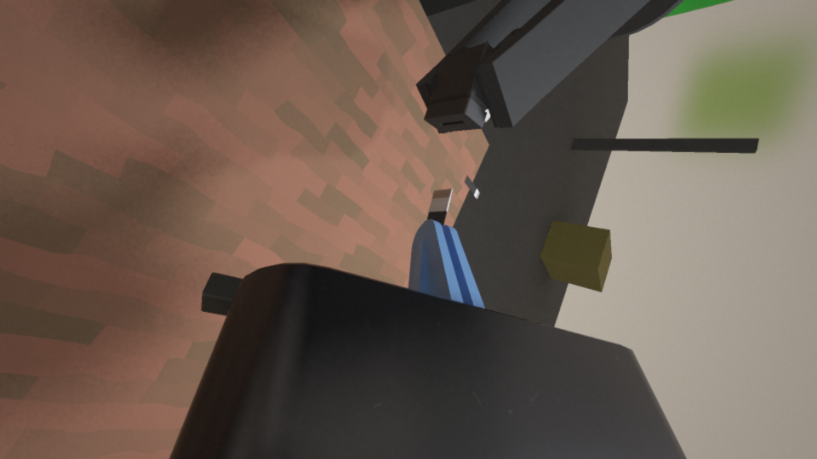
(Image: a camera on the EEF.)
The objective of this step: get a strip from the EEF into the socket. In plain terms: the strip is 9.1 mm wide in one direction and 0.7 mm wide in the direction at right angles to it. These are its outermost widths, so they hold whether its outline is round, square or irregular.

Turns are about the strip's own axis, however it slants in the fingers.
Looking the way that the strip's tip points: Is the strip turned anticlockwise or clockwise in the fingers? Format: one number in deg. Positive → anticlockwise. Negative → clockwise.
-24.1
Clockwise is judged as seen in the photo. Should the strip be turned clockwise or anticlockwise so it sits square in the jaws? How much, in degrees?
24.1° anticlockwise
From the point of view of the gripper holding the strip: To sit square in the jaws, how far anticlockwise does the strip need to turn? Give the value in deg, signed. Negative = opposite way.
+24.1
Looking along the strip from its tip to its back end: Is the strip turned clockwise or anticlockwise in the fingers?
anticlockwise
